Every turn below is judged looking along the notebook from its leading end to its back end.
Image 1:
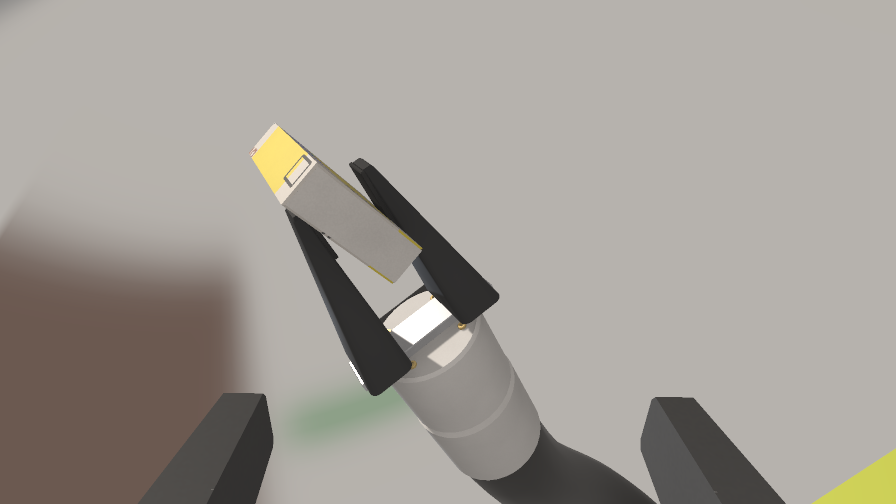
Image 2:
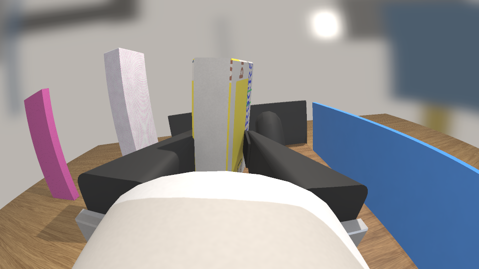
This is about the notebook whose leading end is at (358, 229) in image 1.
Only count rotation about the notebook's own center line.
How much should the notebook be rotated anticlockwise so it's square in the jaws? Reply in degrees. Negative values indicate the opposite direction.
-16.8
